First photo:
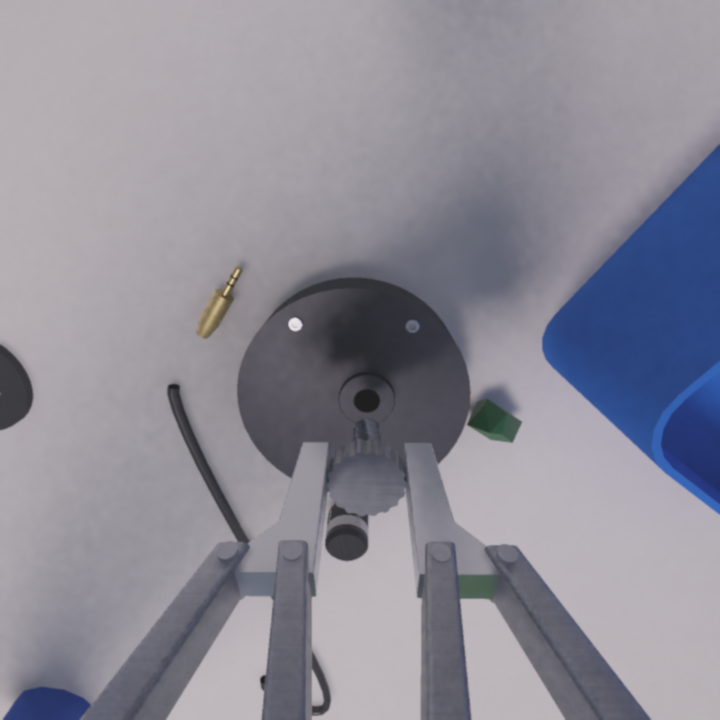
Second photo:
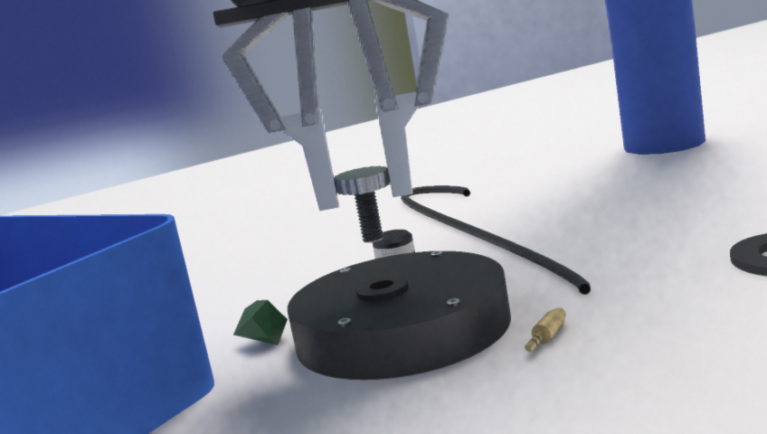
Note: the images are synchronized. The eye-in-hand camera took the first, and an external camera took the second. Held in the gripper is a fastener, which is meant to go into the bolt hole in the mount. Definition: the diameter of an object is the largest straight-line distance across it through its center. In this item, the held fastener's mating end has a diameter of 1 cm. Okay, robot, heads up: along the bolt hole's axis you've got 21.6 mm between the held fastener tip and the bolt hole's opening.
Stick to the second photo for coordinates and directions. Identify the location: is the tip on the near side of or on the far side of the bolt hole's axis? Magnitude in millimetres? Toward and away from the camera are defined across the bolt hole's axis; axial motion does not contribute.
0.2 mm to the near side
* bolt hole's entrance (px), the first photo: [366, 401]
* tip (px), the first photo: [366, 428]
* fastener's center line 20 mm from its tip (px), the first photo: [366, 462]
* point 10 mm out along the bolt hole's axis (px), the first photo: [366, 413]
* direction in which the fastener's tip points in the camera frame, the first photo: [0.02, -0.39, 0.92]
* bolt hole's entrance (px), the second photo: [381, 284]
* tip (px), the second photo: [373, 239]
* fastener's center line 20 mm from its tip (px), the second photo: [365, 196]
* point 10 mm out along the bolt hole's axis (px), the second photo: [377, 263]
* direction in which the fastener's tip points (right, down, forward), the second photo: [0.17, 0.95, 0.25]
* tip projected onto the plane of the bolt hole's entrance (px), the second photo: [381, 284]
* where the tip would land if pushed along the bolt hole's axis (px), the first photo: [366, 400]
